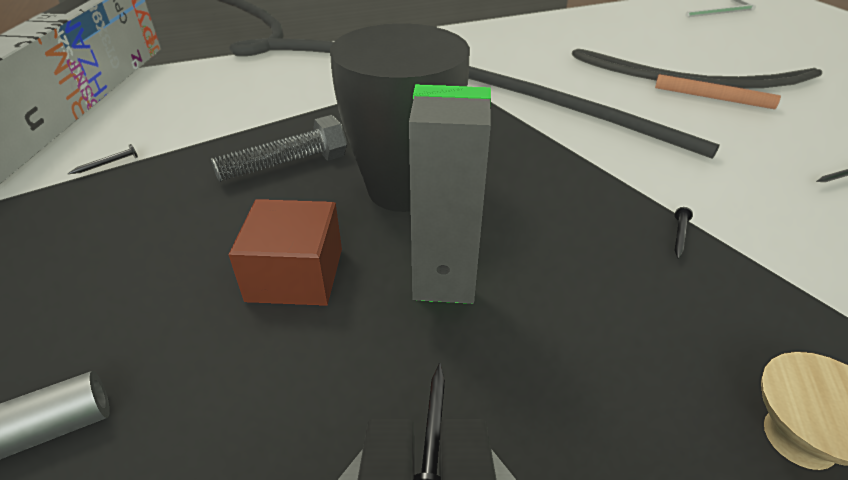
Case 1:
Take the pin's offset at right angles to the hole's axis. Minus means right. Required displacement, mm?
0.8 mm
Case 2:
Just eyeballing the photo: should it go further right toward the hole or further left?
It should go further left.
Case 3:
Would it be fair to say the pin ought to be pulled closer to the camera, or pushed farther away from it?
pushed
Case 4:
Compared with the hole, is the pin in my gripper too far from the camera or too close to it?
It's too close to the camera.
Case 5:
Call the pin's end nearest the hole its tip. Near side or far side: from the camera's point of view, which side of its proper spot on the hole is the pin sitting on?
Near side
